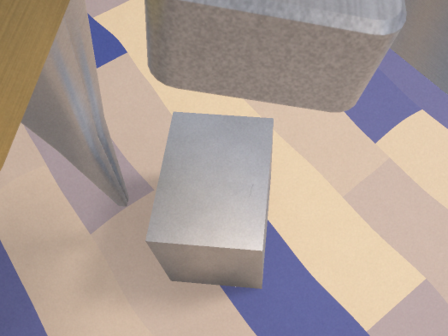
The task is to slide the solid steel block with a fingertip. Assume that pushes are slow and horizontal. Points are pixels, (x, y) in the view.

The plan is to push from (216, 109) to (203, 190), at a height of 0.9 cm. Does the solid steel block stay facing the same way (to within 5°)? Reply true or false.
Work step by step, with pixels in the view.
In the view, it goes mostly down.
The center of mass is at (219, 204). Projected to the push's height, it's at (222, 220).
The push's line passes left of the center of mass.
Pushing down, left of the center of mass, turns it counterclockwise.
Answer: false
